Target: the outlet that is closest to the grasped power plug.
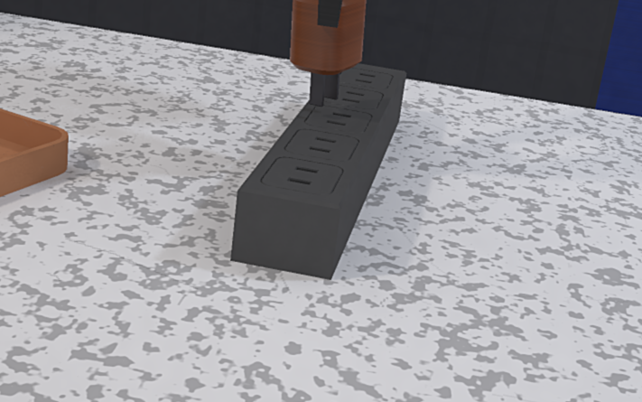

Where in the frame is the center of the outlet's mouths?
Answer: (339, 118)

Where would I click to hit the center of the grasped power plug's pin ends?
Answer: (323, 101)

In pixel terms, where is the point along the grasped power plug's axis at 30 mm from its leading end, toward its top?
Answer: (327, 33)

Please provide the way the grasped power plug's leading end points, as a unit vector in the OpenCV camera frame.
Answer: [-0.07, 0.93, 0.35]

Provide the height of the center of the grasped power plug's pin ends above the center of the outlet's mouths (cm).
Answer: 0.6 cm

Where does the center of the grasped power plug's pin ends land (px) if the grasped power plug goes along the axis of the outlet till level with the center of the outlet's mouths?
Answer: (321, 115)

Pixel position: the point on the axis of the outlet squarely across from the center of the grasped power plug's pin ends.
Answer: (340, 105)

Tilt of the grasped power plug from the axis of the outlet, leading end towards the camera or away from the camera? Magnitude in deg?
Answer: Away, 1°

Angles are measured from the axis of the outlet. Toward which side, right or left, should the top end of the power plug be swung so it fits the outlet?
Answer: right

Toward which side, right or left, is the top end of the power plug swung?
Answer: left

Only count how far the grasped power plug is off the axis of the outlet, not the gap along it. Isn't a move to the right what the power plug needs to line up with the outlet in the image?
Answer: Yes

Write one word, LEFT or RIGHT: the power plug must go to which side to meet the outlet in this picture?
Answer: RIGHT

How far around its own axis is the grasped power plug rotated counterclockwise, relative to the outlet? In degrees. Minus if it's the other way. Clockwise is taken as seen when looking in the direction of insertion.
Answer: -19

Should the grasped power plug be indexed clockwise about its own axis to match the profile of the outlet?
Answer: No
